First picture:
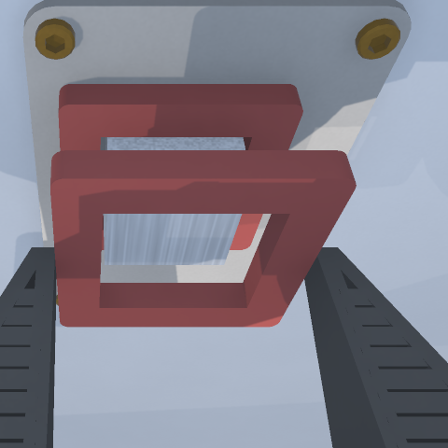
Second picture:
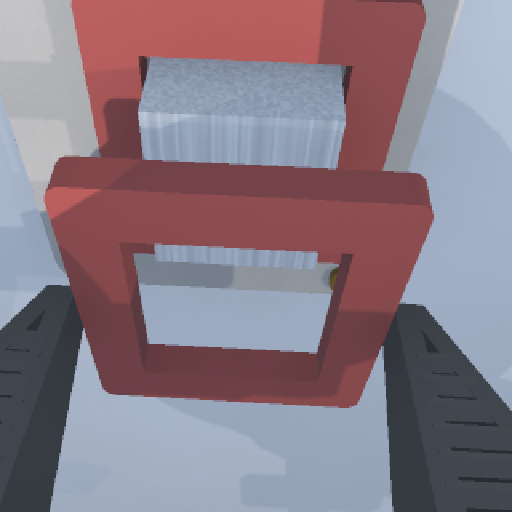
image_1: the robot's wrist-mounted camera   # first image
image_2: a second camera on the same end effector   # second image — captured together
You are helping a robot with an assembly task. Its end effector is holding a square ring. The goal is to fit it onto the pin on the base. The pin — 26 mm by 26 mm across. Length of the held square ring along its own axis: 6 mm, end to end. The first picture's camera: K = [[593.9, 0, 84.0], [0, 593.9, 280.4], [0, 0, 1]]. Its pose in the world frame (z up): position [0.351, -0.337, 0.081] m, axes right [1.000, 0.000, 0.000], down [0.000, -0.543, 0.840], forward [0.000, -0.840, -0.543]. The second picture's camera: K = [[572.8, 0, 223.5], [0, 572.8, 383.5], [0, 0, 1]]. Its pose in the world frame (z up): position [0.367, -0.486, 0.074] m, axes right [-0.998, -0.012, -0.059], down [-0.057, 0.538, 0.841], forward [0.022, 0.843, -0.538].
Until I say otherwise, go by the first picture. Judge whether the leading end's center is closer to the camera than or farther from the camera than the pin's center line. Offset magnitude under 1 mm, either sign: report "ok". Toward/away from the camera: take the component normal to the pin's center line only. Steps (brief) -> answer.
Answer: The first picture: leading end at (180, 239), pin at (171, 228)
The second picture: leading end at (234, 291), pin at (238, 200)
Let g be the gap along the axis, d the offset away from the first picture's camera, and s the offset to the right in the first picture
s ≈ 1.4 mm
In the first picture it looks 2.1 mm out along the axis: 0.79 g + 0.61 d = 2.1
In the second picture it looks 12.8 mm out along the axis: 0.64 g - 0.75 d + 0.16 s = 12.8
Solving: g = 9.4 mm, d = -8.7 mm
So: Closer
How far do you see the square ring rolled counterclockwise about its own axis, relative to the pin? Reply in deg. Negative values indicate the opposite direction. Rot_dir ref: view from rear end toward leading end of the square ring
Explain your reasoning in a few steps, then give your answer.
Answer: Across its leading end, its midline runs from (56, 239) to (304, 239)
Matched to the pin, that would run from (56, 239) to (304, 239)
So it's rolled about 0°
So: 0
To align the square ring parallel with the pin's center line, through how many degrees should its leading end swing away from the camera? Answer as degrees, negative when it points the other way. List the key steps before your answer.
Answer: Leading end at (180, 239)
10 mm back along its center line: (185, 286)
If it were straight, that would be at (185, 286)
The difference has a component of 0.0 px farther from the camera
At about 3.12 px/mm, that's 0.0 / 3.12 = 0.0 mm
Its rear end leans asin(0.0 / 10) = 0° that way
So: 0
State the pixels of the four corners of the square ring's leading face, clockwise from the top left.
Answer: (50, 148), (351, 148), (271, 302), (60, 302)
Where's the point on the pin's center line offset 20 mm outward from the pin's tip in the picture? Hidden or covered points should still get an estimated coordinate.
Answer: (180, 315)
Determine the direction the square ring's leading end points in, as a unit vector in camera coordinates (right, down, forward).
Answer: [0.00, -0.84, 0.54]
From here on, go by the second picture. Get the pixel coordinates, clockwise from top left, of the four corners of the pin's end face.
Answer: (137, 111), (345, 121), (315, 269), (156, 261)
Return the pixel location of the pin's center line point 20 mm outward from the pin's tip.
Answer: (230, 307)
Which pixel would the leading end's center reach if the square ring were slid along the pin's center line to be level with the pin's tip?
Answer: (237, 246)
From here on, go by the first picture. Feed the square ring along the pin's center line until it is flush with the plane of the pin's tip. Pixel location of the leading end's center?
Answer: (176, 199)
